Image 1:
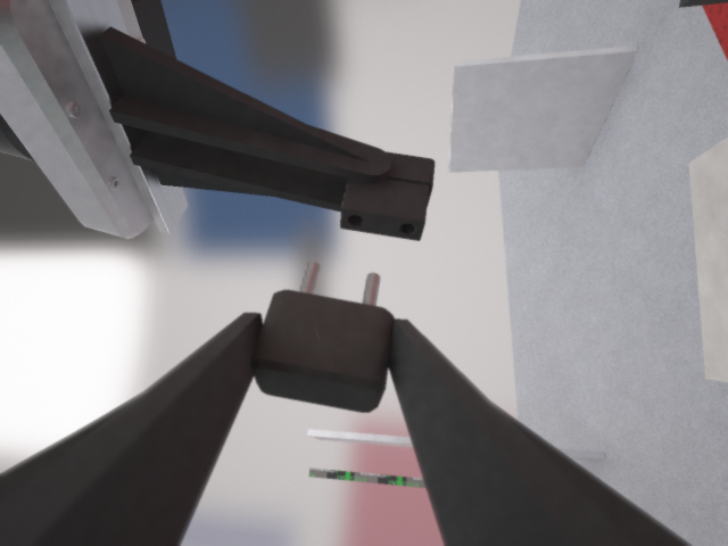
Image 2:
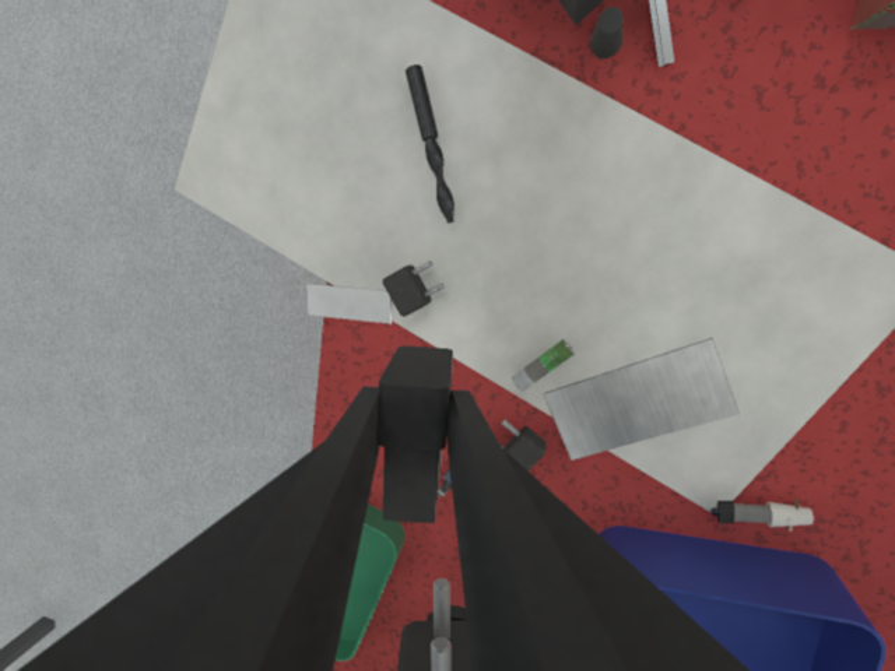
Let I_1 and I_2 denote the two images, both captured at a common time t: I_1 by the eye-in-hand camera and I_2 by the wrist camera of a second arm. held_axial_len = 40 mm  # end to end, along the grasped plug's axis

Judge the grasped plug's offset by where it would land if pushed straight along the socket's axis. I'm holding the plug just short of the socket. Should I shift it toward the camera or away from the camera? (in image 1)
I should shift it away from the camera.

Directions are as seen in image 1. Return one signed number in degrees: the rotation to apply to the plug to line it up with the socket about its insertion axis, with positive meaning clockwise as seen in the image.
-2

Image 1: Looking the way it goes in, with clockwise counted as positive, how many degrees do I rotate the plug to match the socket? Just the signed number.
-2

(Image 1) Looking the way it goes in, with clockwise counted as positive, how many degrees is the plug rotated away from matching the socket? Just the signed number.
+2

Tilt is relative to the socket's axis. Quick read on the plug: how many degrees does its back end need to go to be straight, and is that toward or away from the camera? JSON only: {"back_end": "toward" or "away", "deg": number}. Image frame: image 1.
{"back_end": "away", "deg": 3}

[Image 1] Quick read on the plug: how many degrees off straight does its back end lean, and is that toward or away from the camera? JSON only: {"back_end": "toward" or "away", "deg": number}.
{"back_end": "toward", "deg": 3}

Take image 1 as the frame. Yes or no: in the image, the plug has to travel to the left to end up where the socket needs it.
No
